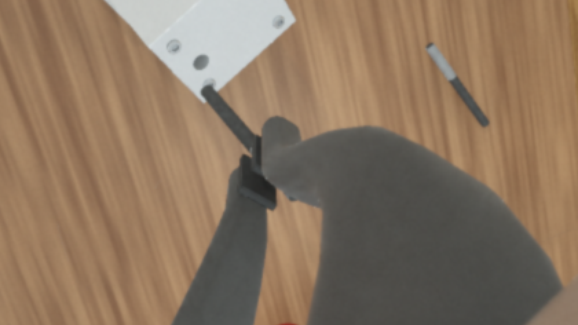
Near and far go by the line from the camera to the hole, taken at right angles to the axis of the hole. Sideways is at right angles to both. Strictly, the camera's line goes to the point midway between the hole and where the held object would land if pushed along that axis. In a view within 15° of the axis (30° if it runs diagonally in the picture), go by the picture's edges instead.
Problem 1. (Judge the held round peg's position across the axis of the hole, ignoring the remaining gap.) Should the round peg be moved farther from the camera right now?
Yes
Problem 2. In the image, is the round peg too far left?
Yes
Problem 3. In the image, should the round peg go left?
No
